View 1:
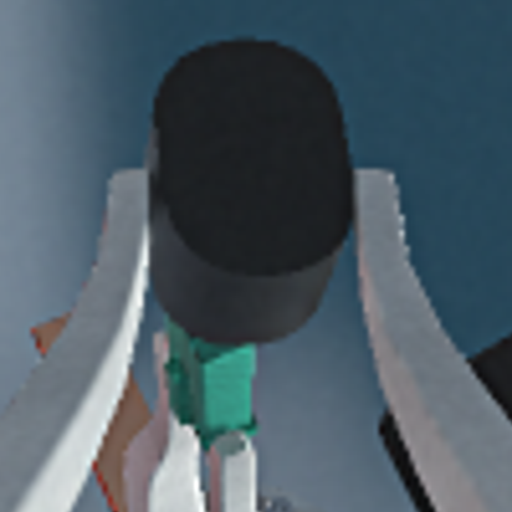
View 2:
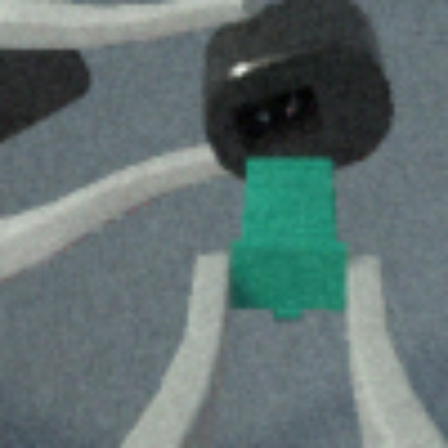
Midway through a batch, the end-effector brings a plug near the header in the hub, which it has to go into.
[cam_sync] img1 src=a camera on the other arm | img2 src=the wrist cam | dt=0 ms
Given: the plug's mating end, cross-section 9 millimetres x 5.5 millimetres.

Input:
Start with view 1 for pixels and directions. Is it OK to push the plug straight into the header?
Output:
No. Tilt the plug's rear end 6 degrees left, pivoting on its leading end. Turn it 17 degrees counterclockwise, as seen from its rear end. Shift the plug 2 mm right. Then push it straight in.
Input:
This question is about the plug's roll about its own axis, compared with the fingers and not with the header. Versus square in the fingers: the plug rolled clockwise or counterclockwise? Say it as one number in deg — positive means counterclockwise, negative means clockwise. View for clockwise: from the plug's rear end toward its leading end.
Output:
0
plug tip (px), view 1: [207, 311]
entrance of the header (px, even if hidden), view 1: [241, 259]
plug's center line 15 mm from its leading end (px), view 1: [209, 368]
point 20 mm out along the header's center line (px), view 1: [217, 341]
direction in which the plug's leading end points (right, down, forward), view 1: [0.00, -0.43, -0.90]
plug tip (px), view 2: [290, 183]
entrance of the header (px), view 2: [277, 119]
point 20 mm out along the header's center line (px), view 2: [285, 202]
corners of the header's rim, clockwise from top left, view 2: [228, 107], [311, 83], [326, 131], [245, 154]
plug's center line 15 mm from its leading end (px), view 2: [289, 238]
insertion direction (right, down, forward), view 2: [-0.06, -0.49, 0.87]
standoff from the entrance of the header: 13 mm
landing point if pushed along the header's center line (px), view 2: [285, 132]
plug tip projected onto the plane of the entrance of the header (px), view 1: [221, 257]
